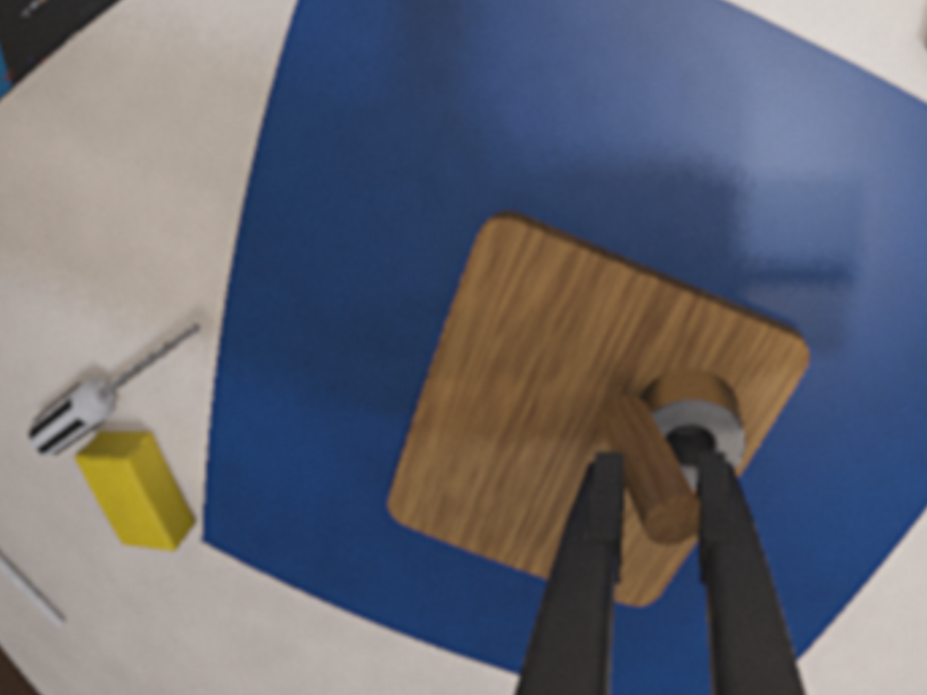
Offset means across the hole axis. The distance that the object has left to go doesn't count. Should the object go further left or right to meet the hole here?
right
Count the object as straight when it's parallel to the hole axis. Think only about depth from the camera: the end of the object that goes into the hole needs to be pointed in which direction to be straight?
Toward the camera
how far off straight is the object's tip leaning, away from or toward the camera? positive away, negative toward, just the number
+3°
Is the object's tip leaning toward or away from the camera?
It's leaning away from the camera.
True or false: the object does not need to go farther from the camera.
False
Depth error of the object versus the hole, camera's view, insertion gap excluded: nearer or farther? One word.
nearer
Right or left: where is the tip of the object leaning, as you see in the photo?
left
